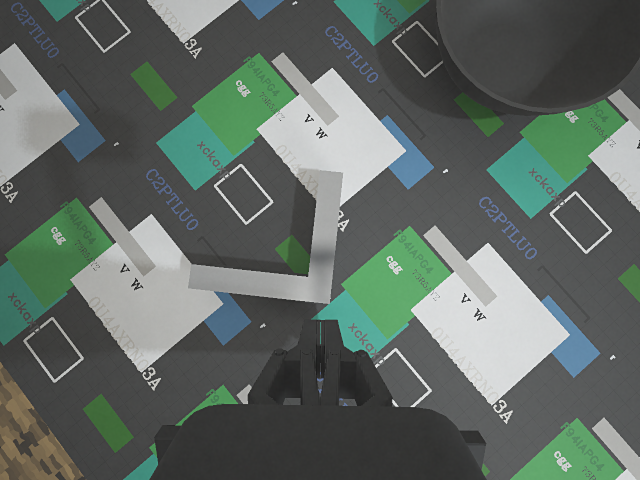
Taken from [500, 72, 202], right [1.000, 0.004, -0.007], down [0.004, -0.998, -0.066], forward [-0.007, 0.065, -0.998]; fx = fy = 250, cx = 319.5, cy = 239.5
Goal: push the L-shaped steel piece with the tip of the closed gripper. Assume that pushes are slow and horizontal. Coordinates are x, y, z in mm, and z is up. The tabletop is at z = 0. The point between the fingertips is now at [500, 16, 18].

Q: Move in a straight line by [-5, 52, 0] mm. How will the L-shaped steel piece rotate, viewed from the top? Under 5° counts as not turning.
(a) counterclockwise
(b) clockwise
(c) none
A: a

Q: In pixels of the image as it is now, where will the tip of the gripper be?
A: [314, 261]

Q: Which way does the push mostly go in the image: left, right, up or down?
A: up
